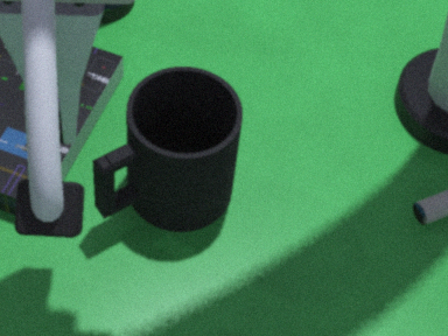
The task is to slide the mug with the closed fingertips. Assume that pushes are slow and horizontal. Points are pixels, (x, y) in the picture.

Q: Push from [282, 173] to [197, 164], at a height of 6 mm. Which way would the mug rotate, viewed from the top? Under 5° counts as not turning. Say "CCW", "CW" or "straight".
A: CCW
